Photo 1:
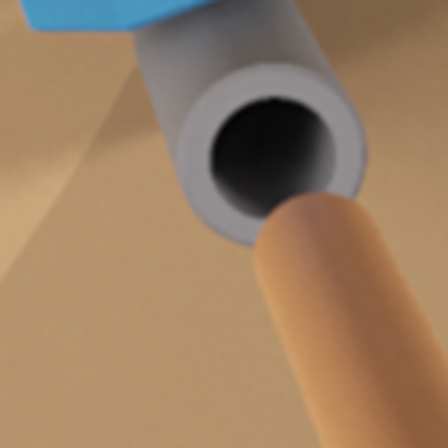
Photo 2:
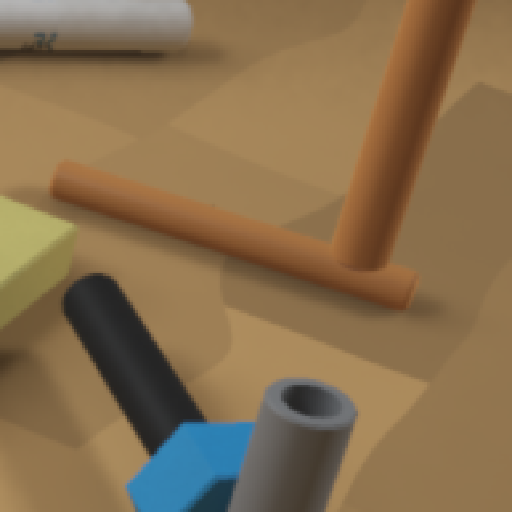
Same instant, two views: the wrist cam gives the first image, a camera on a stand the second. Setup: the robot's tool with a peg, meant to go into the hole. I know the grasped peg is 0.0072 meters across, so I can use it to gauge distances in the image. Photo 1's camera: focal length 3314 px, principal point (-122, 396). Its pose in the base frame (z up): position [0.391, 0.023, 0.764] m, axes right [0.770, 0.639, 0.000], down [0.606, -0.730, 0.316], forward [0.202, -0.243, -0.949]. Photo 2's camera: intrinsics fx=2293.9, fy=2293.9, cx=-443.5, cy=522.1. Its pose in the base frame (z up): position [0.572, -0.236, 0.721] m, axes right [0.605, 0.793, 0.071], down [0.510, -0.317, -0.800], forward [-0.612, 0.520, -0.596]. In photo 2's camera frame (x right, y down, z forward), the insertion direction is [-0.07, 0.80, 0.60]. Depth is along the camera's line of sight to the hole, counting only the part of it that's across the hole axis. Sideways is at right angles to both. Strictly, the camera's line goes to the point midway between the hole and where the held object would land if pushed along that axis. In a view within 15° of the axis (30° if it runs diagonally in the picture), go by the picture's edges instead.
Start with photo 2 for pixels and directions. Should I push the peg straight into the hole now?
Yes. It's lined up and straight, so push it straight in.
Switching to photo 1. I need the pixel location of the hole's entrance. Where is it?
(272, 158)
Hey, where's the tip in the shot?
(317, 251)
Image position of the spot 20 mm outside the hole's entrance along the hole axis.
(313, 247)
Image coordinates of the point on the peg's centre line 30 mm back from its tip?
(397, 426)
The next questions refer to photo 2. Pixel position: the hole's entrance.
(311, 401)
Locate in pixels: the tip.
(358, 260)
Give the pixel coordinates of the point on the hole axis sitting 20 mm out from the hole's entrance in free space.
(355, 266)
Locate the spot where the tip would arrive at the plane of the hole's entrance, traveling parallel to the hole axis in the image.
(312, 401)
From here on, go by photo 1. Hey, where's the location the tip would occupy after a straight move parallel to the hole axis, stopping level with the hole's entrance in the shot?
(274, 158)
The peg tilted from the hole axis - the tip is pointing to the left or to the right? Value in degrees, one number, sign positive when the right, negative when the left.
0.0
